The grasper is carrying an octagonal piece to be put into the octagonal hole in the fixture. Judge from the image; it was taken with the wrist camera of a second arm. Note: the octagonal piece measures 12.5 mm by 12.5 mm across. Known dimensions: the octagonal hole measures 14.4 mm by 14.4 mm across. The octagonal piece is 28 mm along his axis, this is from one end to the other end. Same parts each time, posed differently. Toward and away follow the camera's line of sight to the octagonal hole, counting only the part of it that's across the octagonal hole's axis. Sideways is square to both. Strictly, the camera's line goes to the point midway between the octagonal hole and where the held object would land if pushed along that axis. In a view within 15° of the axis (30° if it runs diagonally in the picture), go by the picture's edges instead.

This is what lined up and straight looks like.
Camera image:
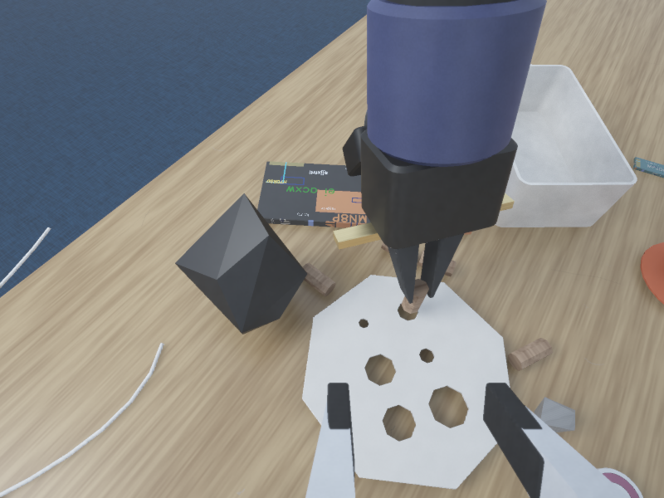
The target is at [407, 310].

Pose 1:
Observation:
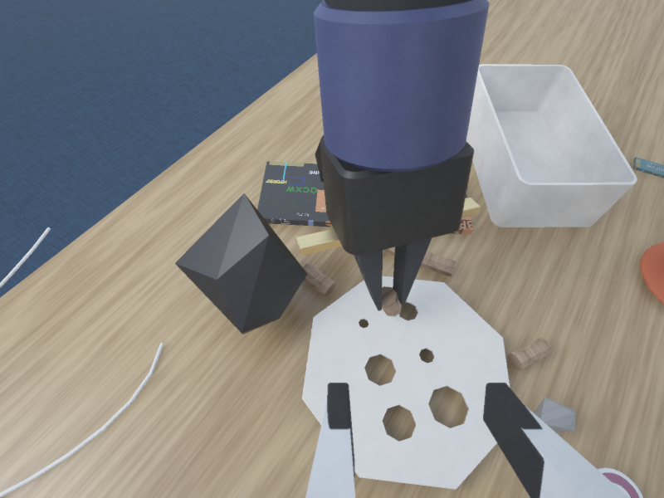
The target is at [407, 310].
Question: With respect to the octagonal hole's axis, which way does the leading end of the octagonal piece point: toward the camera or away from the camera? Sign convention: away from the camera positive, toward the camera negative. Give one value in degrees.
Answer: +14

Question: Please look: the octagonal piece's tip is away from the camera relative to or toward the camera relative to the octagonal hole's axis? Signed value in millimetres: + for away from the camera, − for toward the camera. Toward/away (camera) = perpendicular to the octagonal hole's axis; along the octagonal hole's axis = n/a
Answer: -8.4
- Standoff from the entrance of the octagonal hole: 11.2 mm

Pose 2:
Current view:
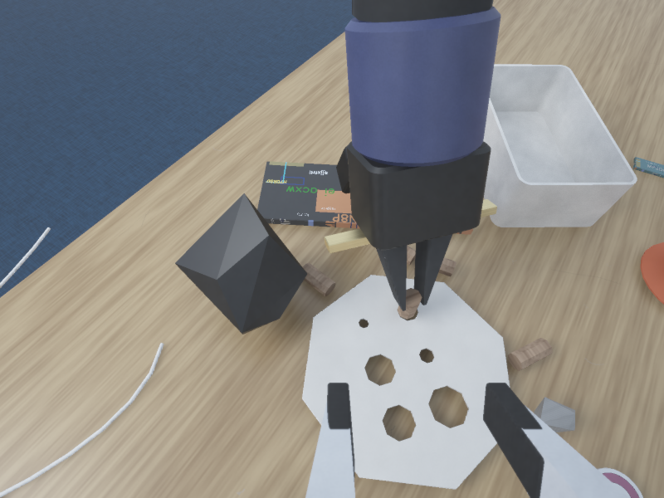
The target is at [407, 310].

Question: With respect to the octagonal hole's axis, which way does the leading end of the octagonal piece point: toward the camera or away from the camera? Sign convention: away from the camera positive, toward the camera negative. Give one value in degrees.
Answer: +6

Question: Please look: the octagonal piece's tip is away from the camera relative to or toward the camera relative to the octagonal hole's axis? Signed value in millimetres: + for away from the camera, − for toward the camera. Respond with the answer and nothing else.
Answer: -1.1
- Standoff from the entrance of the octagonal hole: 2.3 mm

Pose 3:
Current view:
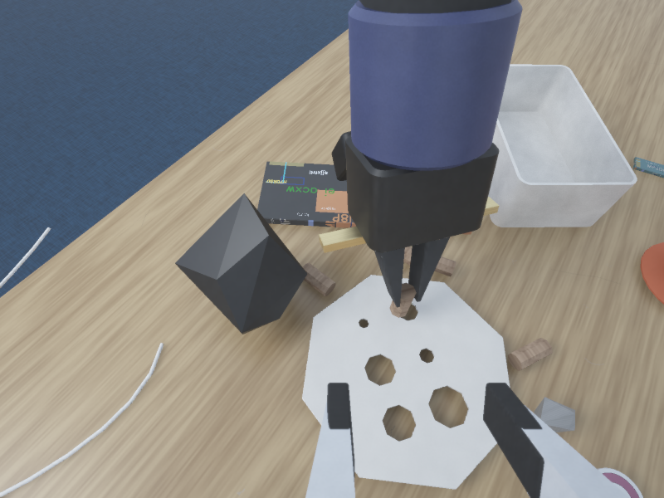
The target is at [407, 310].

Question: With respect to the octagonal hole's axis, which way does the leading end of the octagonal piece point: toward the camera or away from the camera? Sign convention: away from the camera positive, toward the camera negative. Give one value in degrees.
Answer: -1

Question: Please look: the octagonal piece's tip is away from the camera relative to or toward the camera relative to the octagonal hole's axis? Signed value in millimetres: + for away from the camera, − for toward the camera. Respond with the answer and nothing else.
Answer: -5.7
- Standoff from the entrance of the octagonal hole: 8.1 mm
